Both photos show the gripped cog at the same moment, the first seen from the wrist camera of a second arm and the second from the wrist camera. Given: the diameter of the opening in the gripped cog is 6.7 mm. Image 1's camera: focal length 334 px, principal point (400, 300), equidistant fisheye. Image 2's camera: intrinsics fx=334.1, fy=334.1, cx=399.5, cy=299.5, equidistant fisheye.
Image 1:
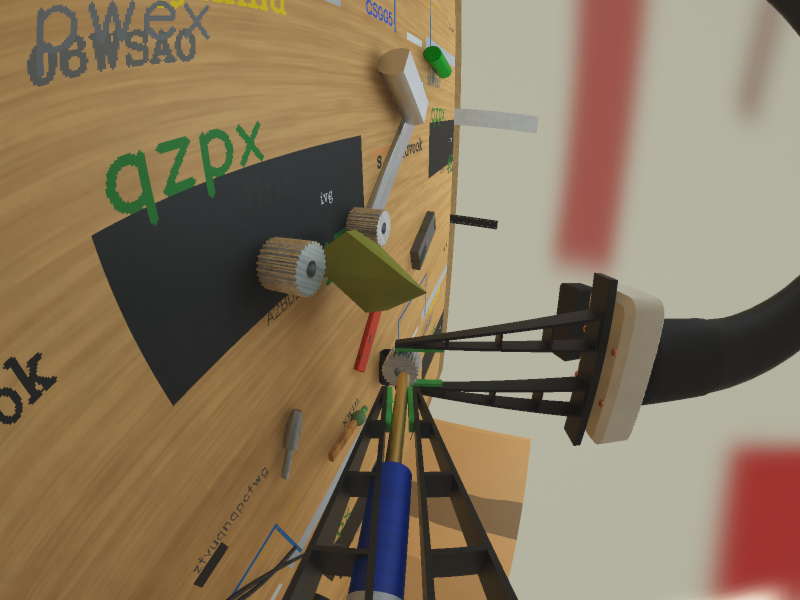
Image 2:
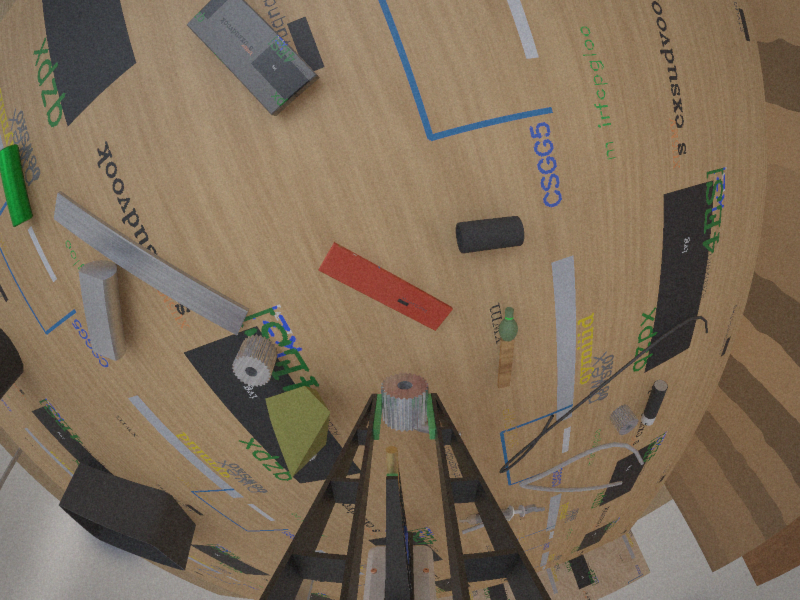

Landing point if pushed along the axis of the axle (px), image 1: (397, 388)
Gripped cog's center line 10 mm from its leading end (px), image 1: (402, 364)
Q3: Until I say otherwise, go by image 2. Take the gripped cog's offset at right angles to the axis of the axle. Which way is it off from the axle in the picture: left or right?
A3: Right
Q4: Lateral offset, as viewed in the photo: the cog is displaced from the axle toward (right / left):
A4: Right
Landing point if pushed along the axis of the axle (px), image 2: (405, 445)
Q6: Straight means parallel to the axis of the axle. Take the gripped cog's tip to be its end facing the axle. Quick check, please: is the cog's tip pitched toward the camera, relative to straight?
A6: No
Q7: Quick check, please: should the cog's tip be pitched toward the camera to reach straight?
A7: Yes
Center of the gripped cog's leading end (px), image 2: (404, 416)
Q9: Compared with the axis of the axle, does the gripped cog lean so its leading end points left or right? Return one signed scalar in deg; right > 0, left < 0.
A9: -1
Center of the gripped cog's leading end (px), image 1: (399, 372)
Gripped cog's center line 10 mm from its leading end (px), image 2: (404, 400)
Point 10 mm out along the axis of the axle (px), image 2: (390, 433)
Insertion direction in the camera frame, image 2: [0.03, 0.97, 0.25]
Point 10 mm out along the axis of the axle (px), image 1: (404, 368)
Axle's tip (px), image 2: (391, 449)
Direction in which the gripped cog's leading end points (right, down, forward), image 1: [-0.17, 0.26, -0.95]
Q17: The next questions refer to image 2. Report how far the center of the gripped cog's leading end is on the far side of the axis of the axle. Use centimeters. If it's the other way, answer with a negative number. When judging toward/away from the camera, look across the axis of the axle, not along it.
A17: 0.29
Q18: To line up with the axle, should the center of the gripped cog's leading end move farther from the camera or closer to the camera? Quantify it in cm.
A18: 0.29 cm closer
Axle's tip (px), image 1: (403, 377)
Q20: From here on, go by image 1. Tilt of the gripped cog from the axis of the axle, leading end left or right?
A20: Left
